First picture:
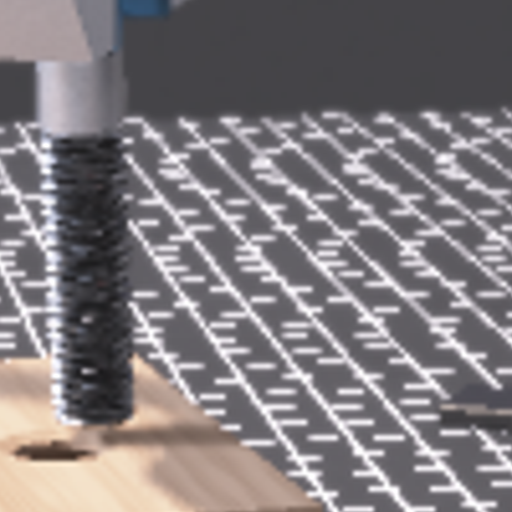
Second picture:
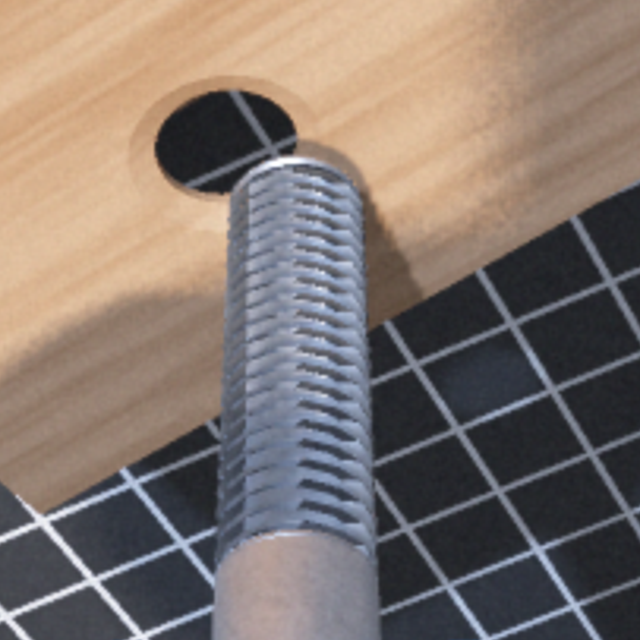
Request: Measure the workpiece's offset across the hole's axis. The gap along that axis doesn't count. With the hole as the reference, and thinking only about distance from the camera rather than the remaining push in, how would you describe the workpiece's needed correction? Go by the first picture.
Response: Closer to the camera

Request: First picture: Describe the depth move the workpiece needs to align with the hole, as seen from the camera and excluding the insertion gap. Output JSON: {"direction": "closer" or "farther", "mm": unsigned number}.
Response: {"direction": "closer", "mm": 4}

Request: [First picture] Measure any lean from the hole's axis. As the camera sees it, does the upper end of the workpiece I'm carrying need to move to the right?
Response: Yes

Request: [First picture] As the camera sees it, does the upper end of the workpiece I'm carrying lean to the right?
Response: No

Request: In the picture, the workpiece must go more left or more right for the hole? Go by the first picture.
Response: More left

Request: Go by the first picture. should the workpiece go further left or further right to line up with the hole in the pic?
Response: further left

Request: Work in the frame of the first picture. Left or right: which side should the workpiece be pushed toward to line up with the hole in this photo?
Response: left

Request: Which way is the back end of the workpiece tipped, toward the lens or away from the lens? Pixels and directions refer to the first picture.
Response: Toward the lens

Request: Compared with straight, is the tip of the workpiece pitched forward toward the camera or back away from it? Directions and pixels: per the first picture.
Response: The tip is pitched back away from the camera.
